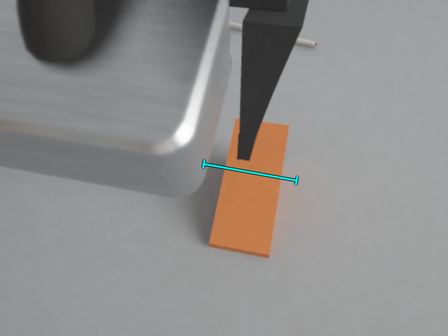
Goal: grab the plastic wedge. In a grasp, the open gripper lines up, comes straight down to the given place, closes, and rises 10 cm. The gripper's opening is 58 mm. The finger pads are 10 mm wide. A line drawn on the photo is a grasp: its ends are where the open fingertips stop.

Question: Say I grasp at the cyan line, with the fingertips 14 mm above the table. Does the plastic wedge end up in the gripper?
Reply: Yes
